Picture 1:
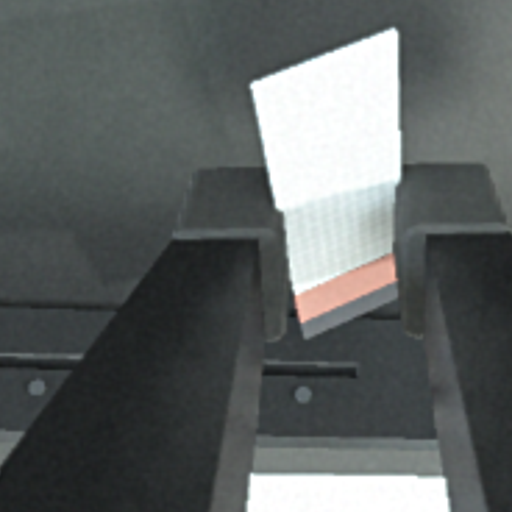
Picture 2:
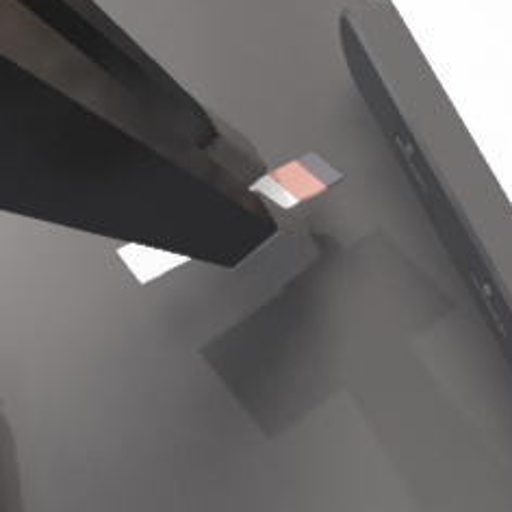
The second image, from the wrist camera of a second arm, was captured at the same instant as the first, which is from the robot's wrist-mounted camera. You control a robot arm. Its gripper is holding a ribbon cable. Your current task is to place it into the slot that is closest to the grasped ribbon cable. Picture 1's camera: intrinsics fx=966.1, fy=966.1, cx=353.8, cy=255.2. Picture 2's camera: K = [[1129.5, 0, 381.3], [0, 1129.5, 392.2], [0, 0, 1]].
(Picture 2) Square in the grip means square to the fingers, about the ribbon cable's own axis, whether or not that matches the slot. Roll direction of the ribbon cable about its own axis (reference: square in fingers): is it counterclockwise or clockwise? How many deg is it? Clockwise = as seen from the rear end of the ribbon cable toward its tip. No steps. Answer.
24 degrees counterclockwise

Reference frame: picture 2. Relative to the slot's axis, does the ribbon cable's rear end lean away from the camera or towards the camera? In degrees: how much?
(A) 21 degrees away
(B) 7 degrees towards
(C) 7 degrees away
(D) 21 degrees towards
B

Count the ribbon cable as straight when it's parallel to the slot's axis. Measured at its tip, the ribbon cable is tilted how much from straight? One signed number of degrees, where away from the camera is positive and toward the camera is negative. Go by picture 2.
+7°

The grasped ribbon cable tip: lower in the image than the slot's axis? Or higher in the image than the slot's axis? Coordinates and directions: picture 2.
Higher

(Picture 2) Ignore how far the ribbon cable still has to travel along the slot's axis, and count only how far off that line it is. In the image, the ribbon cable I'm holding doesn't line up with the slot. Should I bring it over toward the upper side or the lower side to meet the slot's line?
lower

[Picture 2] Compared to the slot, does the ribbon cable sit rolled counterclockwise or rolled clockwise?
Counterclockwise

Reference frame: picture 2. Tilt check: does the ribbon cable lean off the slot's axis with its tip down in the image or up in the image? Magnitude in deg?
6 degrees up

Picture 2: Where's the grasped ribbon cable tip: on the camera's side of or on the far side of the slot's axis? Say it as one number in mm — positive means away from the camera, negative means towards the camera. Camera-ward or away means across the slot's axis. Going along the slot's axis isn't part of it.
2.0

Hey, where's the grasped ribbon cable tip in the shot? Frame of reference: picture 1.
(353, 315)

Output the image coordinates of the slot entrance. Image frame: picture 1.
(303, 369)

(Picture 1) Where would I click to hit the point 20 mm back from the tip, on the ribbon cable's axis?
(342, 215)

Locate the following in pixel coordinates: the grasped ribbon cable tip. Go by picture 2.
(328, 165)

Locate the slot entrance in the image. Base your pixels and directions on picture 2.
(410, 161)

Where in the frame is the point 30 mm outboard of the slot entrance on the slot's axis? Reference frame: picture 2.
(264, 218)

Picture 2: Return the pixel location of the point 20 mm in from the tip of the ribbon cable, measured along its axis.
(236, 212)

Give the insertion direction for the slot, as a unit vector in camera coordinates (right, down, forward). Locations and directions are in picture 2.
[0.92, -0.38, 0.13]

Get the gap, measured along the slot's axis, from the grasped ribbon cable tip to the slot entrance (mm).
14.9

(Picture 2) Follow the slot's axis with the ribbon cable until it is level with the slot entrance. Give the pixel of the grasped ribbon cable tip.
(399, 138)

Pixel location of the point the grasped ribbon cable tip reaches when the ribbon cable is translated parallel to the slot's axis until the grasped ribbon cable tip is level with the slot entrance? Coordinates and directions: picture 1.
(342, 377)

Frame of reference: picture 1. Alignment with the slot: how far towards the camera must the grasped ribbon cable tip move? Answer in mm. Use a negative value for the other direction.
-0.5
